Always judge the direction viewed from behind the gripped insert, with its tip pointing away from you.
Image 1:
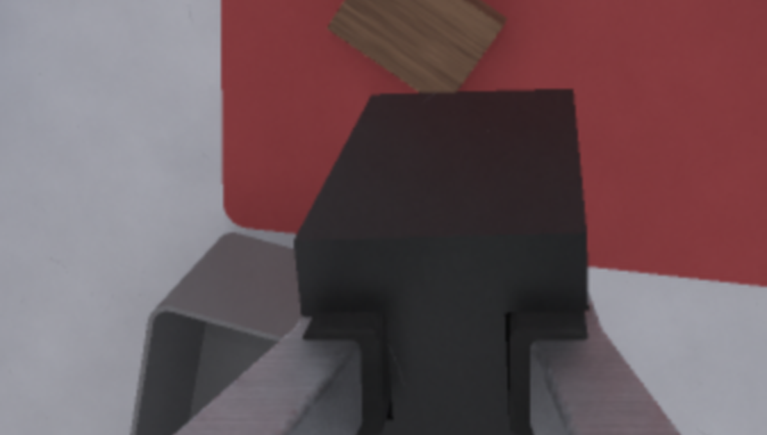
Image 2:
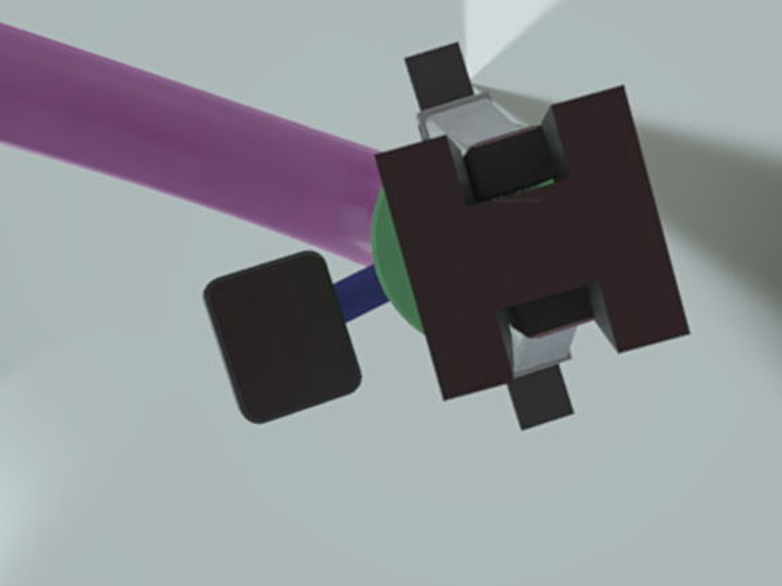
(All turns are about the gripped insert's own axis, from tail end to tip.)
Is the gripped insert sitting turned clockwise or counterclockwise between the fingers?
counterclockwise

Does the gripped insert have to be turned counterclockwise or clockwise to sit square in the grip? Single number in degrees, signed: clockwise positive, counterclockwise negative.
2.0
